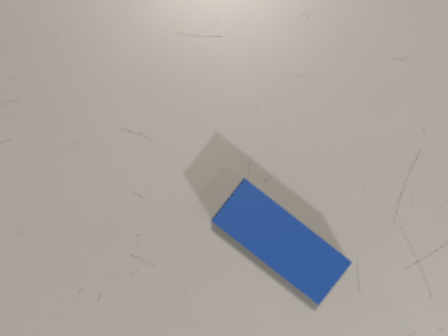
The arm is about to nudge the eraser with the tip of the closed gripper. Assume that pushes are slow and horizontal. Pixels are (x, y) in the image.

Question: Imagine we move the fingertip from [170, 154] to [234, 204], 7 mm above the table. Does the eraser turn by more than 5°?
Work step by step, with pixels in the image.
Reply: In the image, it goes mostly right.
The center of mass is at [280, 240].
The push's line passes through the center of mass.
Pushing right, through the center of mass, slides it with almost no turn.
Answer: No.
